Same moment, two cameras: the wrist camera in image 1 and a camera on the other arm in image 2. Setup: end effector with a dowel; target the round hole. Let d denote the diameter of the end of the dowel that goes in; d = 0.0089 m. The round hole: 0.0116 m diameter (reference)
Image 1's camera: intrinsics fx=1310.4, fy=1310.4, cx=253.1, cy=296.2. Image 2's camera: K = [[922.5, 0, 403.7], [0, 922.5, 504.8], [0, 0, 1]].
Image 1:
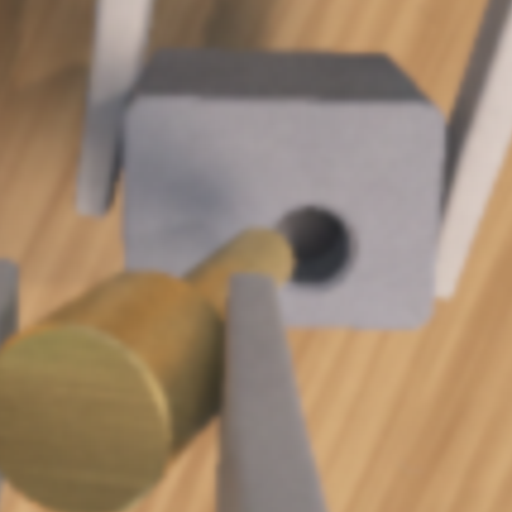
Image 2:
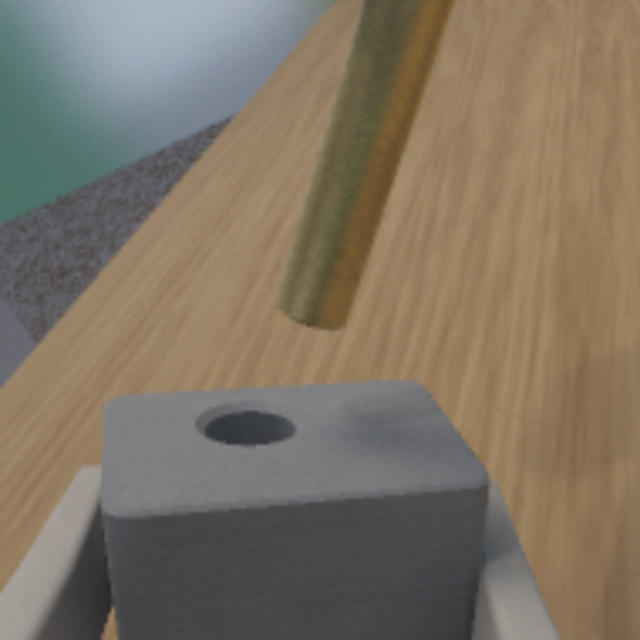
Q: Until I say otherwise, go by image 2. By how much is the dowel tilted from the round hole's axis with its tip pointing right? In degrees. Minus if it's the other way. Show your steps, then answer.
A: Tip at (309, 317)
30 mm back along its center line: (393, 52)
If it were straight, that would be at (310, 34)
The difference has a component of 83.5 px right
At about 9.59 px/mm, that's 83.5 / 9.59 = 8.7 mm
Its back end leans asin(8.7 / 30) = 17° that way, so its tip points left
=> -17
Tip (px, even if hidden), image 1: (260, 259)
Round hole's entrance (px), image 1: (309, 248)
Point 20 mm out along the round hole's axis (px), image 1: (319, 291)
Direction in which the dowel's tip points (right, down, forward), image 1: [0.27, -0.25, 0.93]
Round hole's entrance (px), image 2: (250, 422)
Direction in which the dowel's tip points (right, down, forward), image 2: [-0.33, 0.84, 0.42]
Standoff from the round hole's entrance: 14.3 mm
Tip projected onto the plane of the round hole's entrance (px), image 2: (309, 426)
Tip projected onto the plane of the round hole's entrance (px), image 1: (258, 231)

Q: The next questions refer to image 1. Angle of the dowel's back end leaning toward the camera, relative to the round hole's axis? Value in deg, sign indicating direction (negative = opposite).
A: 5

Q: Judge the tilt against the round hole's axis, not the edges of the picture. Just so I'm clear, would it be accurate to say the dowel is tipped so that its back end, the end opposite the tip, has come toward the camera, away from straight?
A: Yes

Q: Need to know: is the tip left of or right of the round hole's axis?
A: Left

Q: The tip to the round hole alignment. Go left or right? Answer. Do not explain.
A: Right
